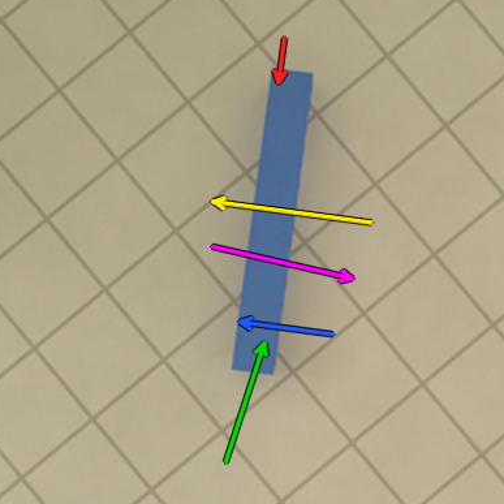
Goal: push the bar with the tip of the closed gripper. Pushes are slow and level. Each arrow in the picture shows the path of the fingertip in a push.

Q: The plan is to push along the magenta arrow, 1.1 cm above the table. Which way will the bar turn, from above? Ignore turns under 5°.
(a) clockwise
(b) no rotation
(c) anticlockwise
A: c
